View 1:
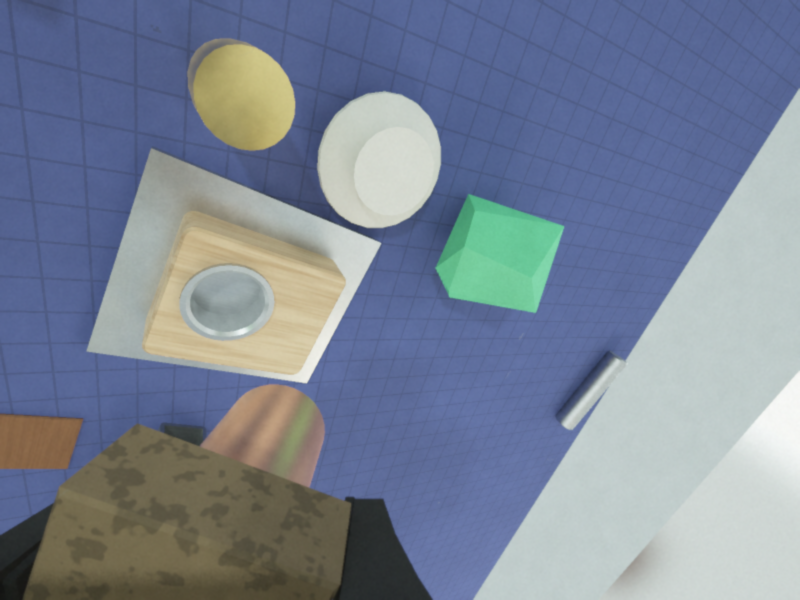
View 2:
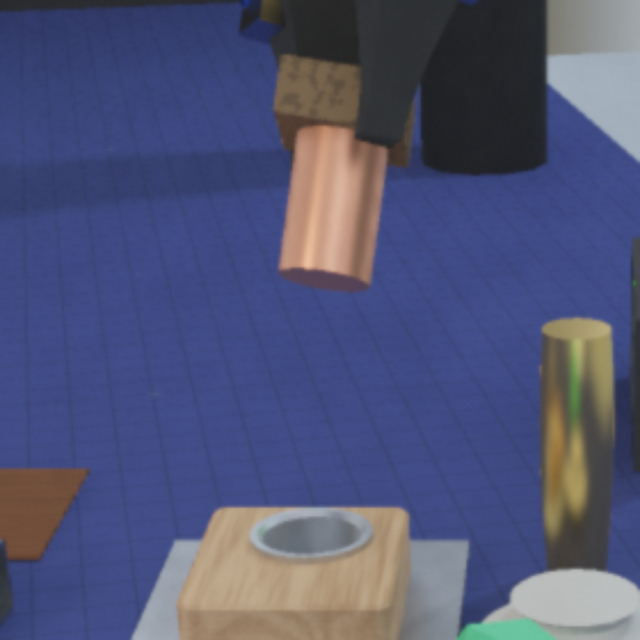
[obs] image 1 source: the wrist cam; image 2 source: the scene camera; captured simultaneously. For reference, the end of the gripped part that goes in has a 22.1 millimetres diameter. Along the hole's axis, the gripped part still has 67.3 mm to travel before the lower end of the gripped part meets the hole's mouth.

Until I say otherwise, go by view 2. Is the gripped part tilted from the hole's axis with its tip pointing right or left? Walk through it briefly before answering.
Tip at x=324, y=280
30 mm back along its center line: x=340, y=157
If it were straight, that would be at x=316, y=154
The difference has a component of 24.7 px right
At about 4.25 px/mm, that's 24.7 / 4.25 = 5.8 mm
Its rear end leans asin(5.8 / 30) = 11° that way, so its tip points left
=> Left
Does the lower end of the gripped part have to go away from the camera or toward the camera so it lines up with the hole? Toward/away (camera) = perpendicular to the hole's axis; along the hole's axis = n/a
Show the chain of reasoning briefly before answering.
View 2: tip at x=324, y=280, hole at x=311, y=531
View 1: tip at x=276, y=429, hole at x=229, y=304
Let g be the gap along the axis, d the offset away from view 2's camera, and s the offset to the right in view 2
s ≈ 7.1 mm
In view 2 it looks 60.0 mm out along the axis: 0.92 g + 0.4 d = 60.0
In view 1 it looks 6.1 mm across the axis (right is positive): -0.95 d + 0.31 s = 6.1
Solving: g = 67.0 mm, d = -4.1 mm
=> Away
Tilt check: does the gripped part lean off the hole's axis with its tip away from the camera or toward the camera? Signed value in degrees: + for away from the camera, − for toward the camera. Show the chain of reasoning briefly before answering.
If it were straight, the gripped part would be seen about 73° from end-on
It's seen about 102° from end-on
Its rear end leans 102 - 73 = 29° away from the camera, so its tip points toward the camera
=> -29
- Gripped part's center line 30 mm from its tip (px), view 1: x=223, y=528
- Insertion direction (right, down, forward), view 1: [-0.41, -0.50, 0.77]
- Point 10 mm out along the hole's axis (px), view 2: x=309, y=495
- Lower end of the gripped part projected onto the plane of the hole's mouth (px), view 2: x=339, y=536
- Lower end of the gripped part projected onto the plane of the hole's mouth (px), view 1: x=245, y=289
